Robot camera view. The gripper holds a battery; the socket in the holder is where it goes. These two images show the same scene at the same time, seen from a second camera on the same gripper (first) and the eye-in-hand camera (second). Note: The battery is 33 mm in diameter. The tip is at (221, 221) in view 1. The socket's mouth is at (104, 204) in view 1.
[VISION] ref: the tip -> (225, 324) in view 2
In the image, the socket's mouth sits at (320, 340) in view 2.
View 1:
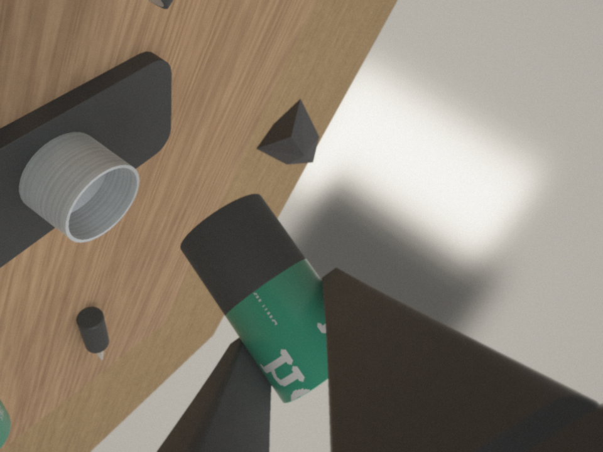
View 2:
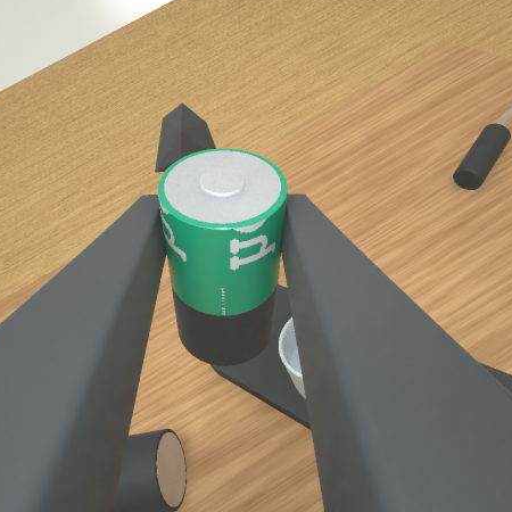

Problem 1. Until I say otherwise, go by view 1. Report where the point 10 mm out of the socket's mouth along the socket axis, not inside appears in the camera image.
(123, 218)

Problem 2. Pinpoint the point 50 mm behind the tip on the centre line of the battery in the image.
(305, 343)

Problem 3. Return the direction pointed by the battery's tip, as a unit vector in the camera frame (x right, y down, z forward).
[-0.58, -0.80, 0.14]

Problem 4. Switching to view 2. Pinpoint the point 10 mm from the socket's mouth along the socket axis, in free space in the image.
(315, 327)

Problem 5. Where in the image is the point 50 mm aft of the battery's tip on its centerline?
(223, 216)

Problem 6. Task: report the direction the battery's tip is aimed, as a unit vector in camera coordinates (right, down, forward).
[0.00, 0.71, 0.70]

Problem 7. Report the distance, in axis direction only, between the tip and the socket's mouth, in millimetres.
51.7 mm

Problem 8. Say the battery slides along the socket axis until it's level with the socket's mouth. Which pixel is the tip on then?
(267, 393)

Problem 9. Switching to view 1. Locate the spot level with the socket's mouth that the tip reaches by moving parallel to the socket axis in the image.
(109, 141)

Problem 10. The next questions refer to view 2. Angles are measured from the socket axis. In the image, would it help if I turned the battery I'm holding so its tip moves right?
Yes

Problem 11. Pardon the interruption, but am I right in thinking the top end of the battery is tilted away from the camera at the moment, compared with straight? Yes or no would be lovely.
No

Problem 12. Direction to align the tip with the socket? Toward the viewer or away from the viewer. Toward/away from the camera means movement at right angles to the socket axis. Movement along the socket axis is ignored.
Away

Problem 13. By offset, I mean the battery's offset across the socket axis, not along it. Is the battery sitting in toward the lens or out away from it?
in
